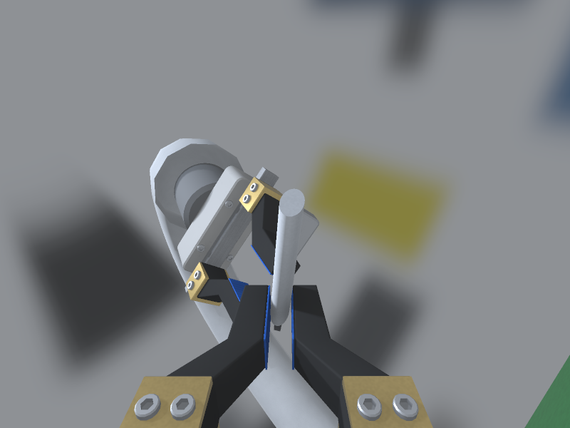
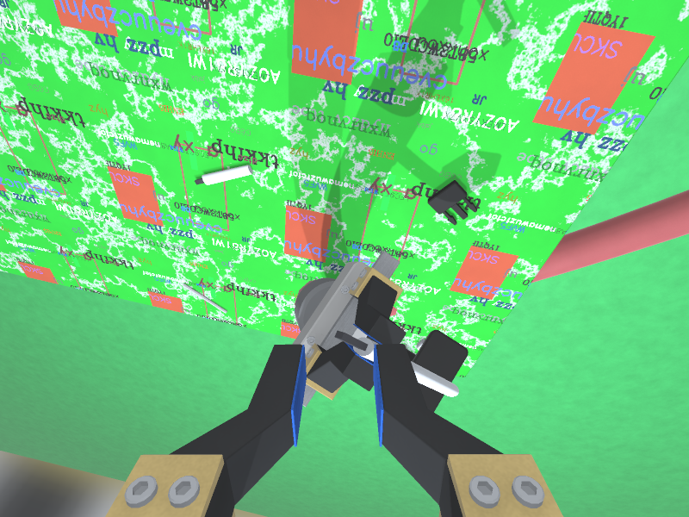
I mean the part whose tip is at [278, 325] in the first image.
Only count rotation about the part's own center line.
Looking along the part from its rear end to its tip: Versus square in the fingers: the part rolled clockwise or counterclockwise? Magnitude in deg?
Clockwise, 12.5 degrees
